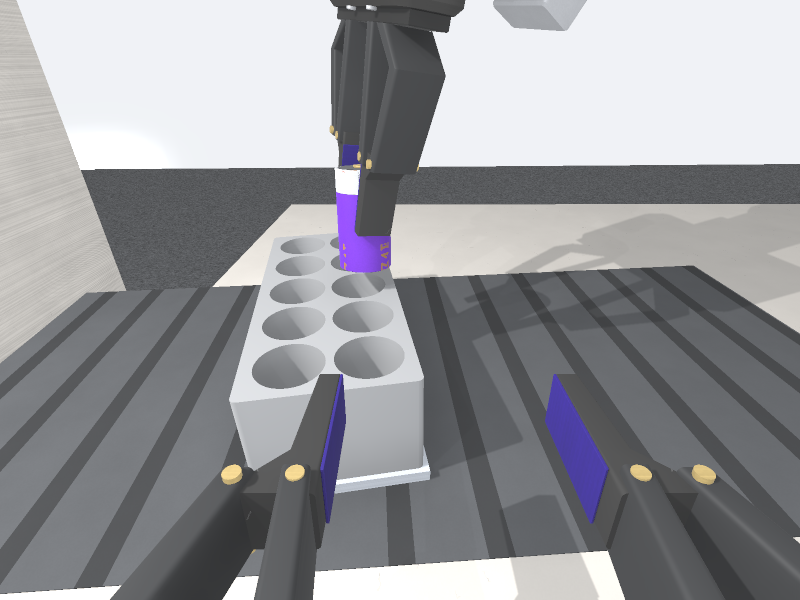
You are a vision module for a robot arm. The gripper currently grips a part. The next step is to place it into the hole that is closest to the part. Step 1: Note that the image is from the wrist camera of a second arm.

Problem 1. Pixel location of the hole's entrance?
(358, 285)
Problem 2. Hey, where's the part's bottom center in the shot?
(365, 264)
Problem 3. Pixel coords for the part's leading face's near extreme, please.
(366, 273)
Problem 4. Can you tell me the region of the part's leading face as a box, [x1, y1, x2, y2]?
[340, 257, 390, 273]
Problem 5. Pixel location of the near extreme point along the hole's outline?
(359, 297)
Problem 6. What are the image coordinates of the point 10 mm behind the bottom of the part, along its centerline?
(365, 249)
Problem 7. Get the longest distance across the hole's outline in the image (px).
54 px
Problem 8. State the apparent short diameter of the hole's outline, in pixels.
24 px
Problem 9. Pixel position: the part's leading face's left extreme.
(340, 265)
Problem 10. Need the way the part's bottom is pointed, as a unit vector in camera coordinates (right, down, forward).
[0.00, 0.92, 0.39]
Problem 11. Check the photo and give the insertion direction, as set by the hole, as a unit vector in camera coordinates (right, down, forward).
[0.02, 0.87, 0.49]
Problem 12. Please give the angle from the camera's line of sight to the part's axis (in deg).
72.0°
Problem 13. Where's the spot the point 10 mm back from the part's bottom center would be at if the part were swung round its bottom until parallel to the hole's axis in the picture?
(364, 250)
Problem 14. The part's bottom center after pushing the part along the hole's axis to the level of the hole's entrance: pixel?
(366, 283)
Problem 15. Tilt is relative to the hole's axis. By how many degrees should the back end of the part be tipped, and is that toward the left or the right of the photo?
2.0°, toward the left.
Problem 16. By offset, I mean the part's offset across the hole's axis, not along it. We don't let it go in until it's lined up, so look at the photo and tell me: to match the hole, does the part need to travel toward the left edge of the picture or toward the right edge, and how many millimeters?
Toward the left edge, 5.6 mm
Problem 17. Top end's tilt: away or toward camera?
away
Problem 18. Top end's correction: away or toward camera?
toward
